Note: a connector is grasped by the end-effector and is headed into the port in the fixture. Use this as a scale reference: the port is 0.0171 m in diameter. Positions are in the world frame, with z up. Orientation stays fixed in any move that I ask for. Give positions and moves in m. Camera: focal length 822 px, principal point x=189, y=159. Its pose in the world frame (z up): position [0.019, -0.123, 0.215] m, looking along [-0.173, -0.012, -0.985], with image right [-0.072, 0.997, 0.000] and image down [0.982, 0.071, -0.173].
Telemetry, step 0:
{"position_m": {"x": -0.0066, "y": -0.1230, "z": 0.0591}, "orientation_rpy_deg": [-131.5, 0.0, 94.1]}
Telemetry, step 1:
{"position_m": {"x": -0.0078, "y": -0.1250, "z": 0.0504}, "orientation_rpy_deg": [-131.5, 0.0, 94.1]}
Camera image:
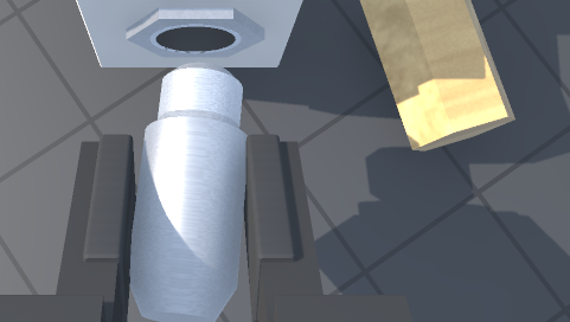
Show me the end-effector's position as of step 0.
{"x": -0.0066, "y": -0.1230, "z": 0.0591}
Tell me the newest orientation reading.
[-131.5, 0.0, 94.1]
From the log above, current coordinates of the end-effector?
{"x": -0.0078, "y": -0.1250, "z": 0.0504}
